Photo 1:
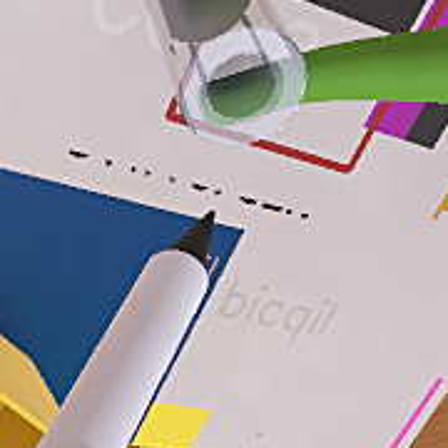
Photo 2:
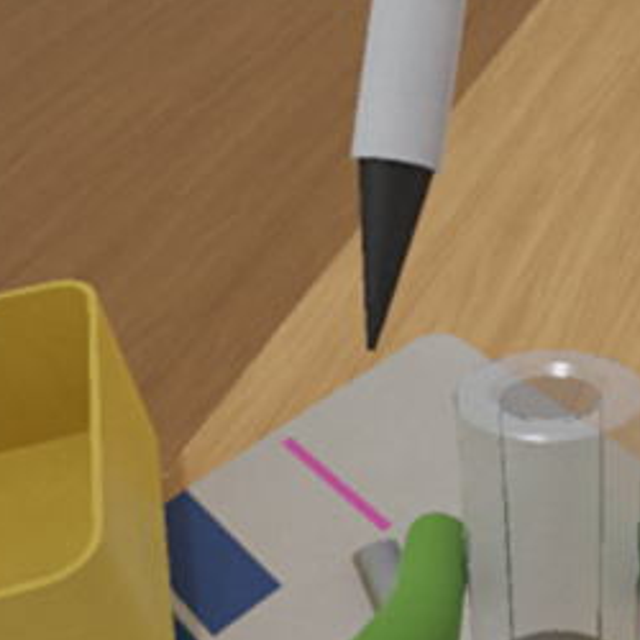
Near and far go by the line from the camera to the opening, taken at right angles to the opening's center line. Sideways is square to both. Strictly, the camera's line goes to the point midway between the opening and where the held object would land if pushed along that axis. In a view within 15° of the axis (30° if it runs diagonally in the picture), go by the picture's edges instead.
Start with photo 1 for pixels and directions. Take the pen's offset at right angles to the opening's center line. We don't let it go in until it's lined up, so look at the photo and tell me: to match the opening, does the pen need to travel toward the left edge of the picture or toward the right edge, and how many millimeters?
Toward the right edge, 11.7 mm
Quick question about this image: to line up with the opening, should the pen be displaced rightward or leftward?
It should be displaced rightward.
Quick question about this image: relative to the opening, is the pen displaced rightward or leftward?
It's displaced leftward.
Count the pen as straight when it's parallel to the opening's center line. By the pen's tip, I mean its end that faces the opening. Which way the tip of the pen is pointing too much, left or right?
It points too much to the right.
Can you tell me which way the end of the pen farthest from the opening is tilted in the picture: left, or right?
Left
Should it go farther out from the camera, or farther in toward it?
Farther in toward the camera, 20.8 mm.
